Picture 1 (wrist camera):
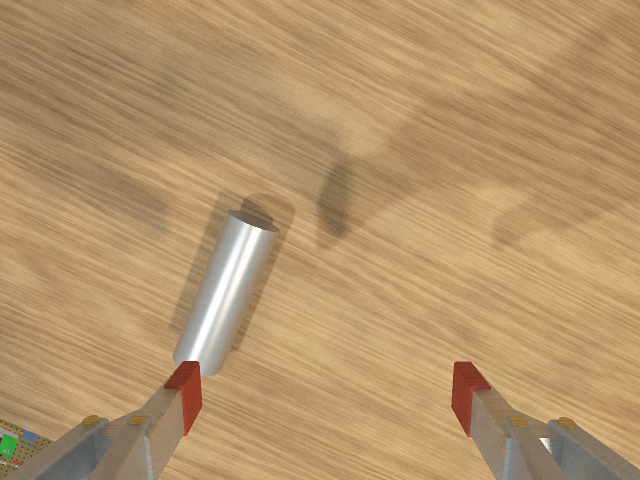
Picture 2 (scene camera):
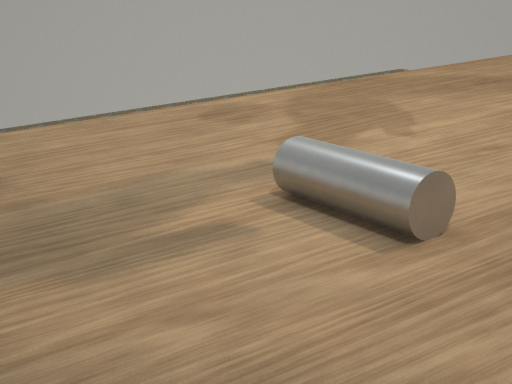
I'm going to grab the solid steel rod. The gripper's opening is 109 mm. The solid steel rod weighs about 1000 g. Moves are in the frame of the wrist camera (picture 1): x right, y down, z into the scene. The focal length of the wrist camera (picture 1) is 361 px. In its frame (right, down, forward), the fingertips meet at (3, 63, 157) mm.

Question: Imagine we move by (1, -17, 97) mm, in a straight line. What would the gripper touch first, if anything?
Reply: The solid steel rod

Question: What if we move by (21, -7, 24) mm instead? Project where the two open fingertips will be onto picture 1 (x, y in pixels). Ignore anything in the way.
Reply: (258, 350) and (475, 350)

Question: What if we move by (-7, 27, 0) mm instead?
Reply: (184, 445) and (435, 447)

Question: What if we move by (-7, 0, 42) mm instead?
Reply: (213, 353) and (410, 354)

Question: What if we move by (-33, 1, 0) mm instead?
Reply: (124, 386) and (374, 387)

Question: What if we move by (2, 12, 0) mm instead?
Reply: (205, 412) and (456, 413)

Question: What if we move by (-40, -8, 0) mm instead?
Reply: (109, 365) and (359, 365)

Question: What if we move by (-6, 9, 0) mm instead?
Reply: (187, 403) and (438, 404)
